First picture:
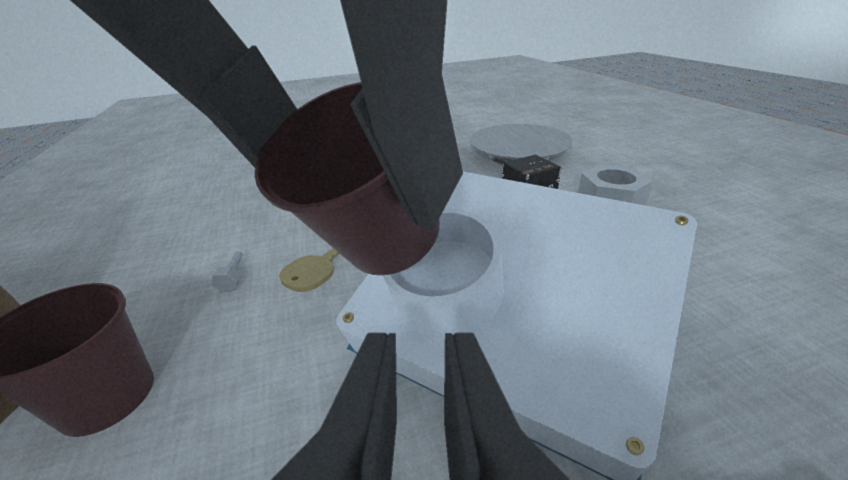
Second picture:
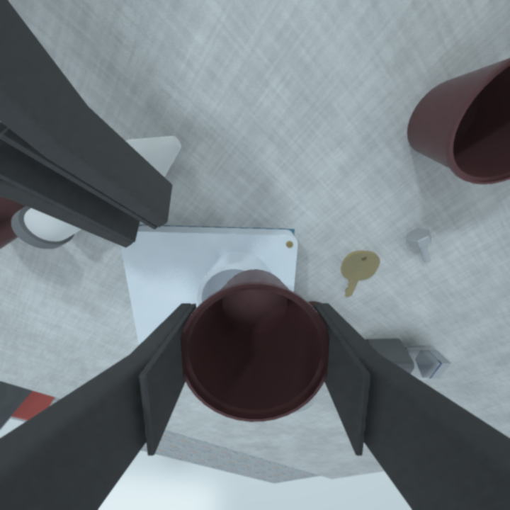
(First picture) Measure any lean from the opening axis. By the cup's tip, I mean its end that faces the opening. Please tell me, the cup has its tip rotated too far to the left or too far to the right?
Too far to the right.
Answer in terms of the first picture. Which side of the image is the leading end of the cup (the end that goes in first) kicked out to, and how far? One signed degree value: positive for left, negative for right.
-7°
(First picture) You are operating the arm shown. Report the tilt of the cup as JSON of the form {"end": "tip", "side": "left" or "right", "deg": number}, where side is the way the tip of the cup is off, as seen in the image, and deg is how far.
{"end": "tip", "side": "right", "deg": 7}
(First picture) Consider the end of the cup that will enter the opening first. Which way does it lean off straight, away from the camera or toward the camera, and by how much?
Away from the camera, 5°
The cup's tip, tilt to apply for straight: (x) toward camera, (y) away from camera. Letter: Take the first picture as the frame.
x
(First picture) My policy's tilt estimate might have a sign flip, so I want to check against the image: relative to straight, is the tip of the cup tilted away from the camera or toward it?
The tip is tilted away from the camera.
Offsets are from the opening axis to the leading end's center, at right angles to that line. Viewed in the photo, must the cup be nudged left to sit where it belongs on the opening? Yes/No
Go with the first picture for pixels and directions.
No
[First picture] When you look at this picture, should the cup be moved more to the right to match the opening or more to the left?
right
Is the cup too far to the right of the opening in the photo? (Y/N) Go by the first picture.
N
